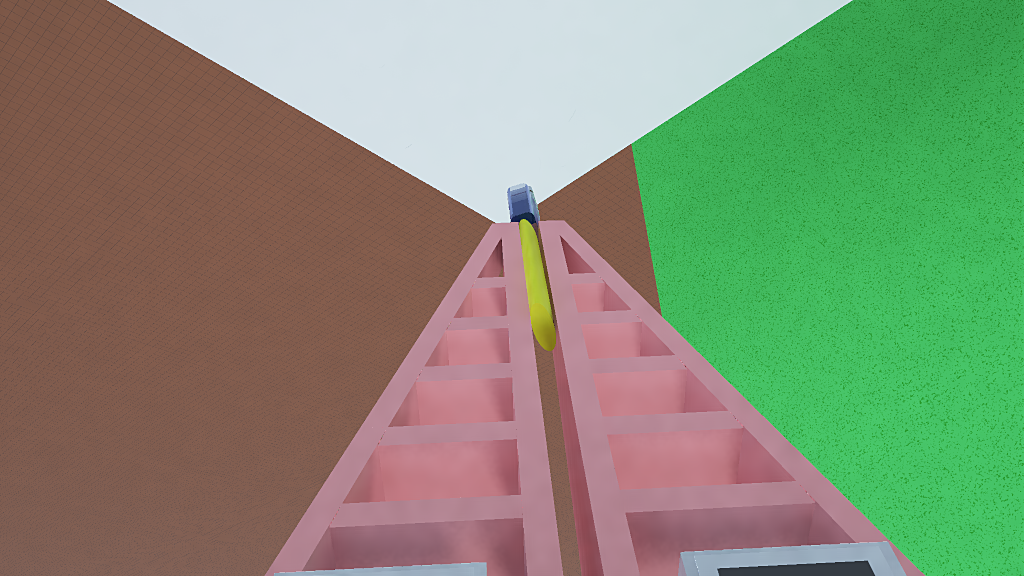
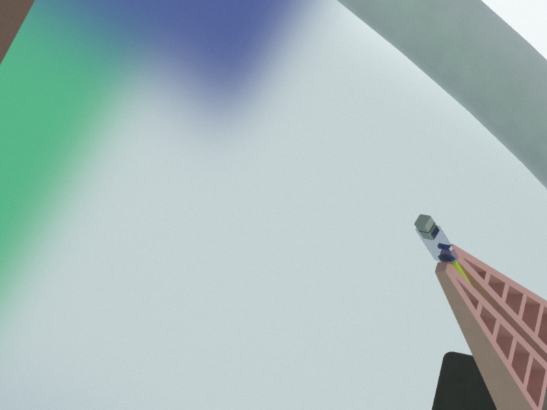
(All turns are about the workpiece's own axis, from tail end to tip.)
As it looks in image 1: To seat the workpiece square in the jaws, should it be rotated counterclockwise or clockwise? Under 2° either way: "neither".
Clockwise
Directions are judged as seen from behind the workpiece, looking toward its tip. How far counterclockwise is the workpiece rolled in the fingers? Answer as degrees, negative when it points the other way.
15
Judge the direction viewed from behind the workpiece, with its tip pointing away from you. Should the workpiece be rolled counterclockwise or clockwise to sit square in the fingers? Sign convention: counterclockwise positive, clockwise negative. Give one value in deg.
-15
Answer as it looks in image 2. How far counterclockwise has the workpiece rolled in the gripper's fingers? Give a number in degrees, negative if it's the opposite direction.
-15
